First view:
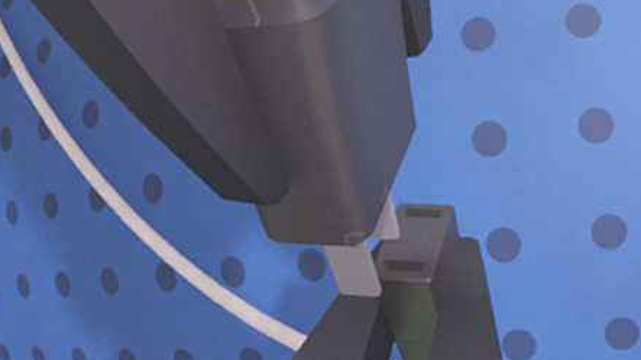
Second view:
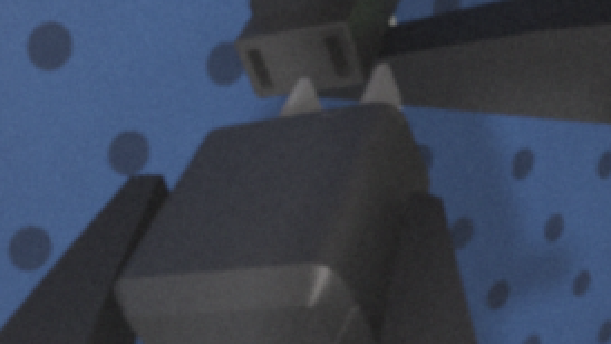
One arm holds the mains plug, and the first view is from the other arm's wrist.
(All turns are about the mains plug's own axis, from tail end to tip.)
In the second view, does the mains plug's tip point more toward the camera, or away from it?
Away

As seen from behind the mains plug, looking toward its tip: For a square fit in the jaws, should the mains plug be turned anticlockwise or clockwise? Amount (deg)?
Clockwise, 16°

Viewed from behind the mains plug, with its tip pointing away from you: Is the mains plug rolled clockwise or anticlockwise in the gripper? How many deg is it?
Anticlockwise, 16°

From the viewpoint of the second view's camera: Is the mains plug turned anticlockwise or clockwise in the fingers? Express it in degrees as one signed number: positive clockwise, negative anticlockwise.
-16

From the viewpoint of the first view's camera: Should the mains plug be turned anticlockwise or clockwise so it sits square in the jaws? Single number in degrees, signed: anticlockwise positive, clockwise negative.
-16
